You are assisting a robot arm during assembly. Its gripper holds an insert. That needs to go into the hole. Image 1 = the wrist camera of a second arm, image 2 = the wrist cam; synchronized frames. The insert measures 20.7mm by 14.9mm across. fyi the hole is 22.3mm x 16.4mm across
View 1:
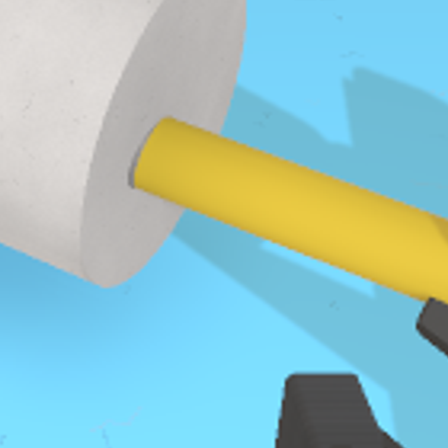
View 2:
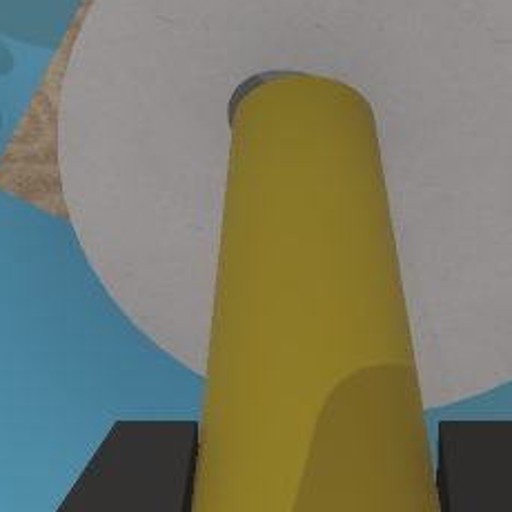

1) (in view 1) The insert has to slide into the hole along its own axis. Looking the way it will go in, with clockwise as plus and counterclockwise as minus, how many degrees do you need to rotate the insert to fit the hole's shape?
+30°
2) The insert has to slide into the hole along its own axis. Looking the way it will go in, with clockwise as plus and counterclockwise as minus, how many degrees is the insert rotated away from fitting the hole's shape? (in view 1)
-30°
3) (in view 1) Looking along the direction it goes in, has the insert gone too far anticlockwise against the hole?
Yes
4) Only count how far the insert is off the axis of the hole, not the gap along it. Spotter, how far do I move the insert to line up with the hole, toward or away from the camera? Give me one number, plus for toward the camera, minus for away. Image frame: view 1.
-1 mm
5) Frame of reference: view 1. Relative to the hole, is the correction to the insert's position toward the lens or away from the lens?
Away from the lens
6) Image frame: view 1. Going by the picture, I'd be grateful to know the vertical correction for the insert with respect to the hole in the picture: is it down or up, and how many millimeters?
Down, 1 mm
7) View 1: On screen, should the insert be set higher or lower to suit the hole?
lower
